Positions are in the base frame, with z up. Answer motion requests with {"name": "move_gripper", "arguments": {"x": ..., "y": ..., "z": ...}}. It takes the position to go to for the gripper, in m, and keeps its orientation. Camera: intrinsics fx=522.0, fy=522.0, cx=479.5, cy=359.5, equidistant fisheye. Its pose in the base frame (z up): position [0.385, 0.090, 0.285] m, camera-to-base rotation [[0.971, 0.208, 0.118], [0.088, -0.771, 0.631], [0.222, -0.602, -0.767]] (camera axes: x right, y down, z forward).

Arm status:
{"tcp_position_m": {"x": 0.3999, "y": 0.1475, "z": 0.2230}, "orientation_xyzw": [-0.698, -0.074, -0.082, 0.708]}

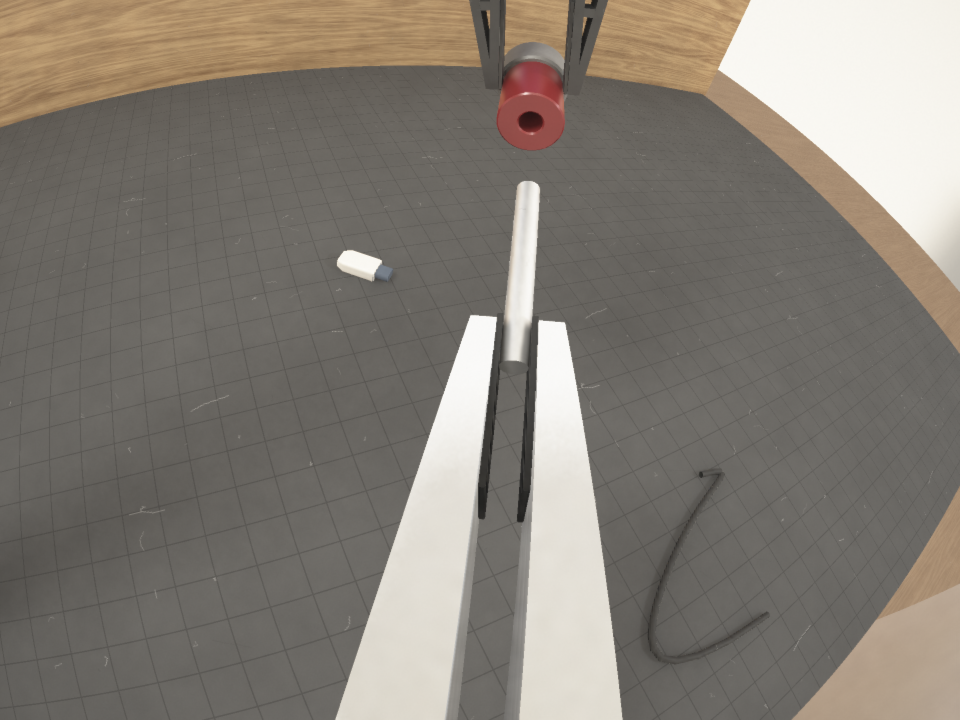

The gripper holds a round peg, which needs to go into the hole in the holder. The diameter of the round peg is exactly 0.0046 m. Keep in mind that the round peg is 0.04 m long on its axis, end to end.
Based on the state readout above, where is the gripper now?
{"x": 0.3999, "y": 0.1475, "z": 0.2230}
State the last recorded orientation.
[-0.698, -0.074, -0.082, 0.708]
